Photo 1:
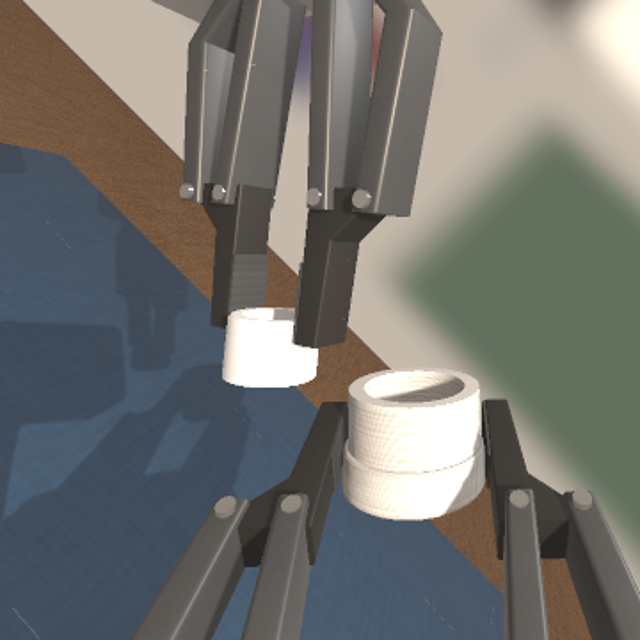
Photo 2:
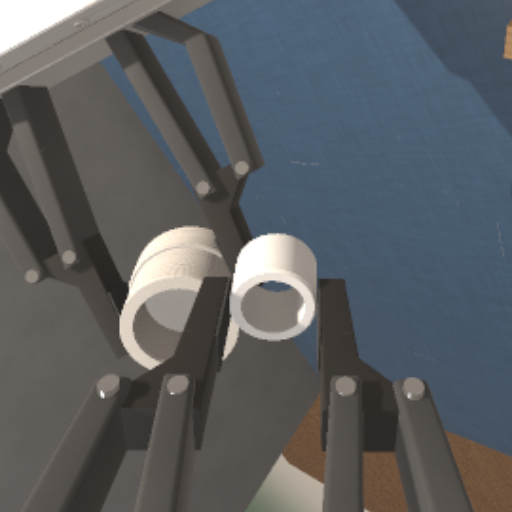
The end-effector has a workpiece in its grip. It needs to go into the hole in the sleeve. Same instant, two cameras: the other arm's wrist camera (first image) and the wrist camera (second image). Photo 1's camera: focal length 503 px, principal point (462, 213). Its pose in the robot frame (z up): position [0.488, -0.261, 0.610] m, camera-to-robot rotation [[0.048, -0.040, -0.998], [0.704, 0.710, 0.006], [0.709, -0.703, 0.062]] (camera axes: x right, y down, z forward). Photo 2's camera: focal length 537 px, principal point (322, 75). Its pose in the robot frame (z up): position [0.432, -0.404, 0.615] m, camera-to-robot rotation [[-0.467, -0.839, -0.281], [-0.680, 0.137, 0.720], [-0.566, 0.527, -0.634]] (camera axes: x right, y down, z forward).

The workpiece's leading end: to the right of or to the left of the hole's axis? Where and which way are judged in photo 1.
Left
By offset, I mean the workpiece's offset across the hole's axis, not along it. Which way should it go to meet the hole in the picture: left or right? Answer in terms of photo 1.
Right
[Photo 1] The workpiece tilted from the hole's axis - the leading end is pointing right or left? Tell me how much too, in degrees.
Left, 4.6°
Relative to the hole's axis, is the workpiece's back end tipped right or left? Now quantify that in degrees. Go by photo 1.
Right, 4.6°
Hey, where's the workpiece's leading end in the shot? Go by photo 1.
(270, 374)
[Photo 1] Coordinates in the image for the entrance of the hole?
(414, 385)
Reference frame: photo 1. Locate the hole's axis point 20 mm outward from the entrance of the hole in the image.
(415, 318)
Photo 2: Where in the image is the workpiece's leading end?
(276, 267)
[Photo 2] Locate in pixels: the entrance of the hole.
(179, 327)
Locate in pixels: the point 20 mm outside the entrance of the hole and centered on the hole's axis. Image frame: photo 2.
(167, 376)
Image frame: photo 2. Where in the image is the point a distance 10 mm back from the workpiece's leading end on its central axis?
(274, 290)
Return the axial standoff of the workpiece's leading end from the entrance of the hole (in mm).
5.7 mm
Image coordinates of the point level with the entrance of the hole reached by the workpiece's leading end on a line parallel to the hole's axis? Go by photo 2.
(276, 257)
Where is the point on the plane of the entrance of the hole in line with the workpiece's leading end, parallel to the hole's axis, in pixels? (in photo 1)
(270, 394)
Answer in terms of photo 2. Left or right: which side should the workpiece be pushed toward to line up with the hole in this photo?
left
